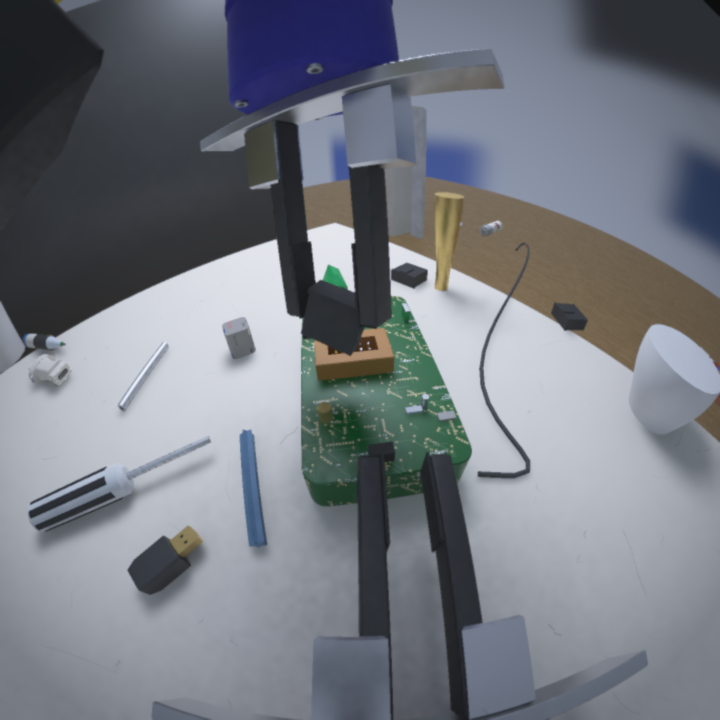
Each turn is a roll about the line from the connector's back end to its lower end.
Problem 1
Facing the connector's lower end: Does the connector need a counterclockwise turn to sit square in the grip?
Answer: Yes
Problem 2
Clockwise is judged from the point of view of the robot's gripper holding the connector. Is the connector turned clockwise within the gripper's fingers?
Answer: No
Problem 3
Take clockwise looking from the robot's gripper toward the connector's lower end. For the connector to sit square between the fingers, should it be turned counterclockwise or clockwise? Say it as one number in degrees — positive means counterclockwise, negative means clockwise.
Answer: -15
